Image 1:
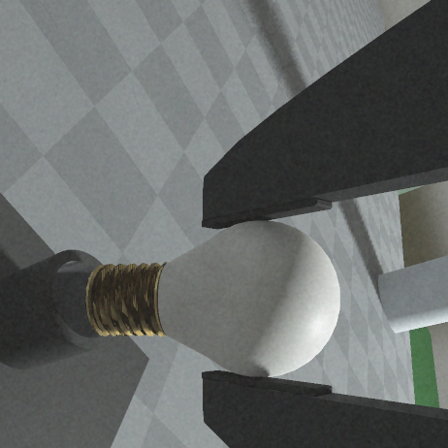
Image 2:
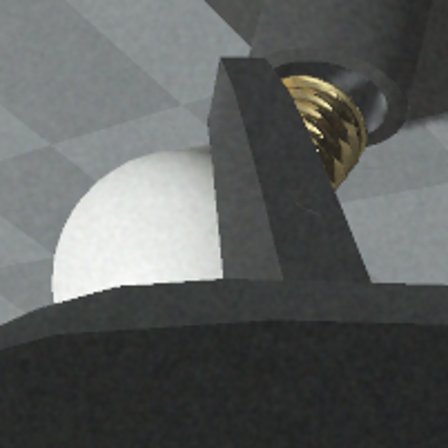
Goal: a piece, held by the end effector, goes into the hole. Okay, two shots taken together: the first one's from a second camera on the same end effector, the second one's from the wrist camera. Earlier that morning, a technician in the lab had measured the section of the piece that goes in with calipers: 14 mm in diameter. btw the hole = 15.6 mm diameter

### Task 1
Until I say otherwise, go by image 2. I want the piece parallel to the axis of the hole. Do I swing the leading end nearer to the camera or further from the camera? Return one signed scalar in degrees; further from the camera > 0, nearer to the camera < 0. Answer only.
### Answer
-15
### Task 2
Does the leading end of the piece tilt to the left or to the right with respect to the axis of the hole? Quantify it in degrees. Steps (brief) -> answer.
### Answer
Leading end at (315, 121)
20 mm back along its center line: (234, 220)
If it were straight, that would be at (277, 265)
The difference has a component of 52.1 px to the left
At about 9.21 px/mm, that's 52.1 / 9.21 = 5.7 mm
Its tail end leans asin(5.7 / 20) = 17° that way, so its leading end points to the right
So: Right, 17°
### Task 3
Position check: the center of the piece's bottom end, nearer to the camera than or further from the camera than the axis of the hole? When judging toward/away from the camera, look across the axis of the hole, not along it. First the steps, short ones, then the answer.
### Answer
Image 2: leading end at (315, 121), hole at (321, 101)
Image 1: leading end at (102, 299), hole at (85, 298)
Let g be the gap along the axis, d the offset away from image 2's camera, and s the offset to the right in image 2
s ≈ -0.1 mm
In image 2 it looks 2.5 mm out along the axis: 0.81 g + 0.58 d = 2.5
In image 1 it looks 1.2 mm across the axis (down is positive): -0.96 d - 0.26 s = 1.2
Solving: g = 4.0 mm, d = -1.2 mm
So: Nearer
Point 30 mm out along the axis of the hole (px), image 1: (212, 251)
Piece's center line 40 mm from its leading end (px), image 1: (313, 298)
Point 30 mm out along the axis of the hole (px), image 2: (264, 317)
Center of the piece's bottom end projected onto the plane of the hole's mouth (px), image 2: (322, 95)
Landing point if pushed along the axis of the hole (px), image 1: (87, 305)
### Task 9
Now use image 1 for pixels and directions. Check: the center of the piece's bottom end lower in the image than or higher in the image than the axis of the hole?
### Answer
Lower
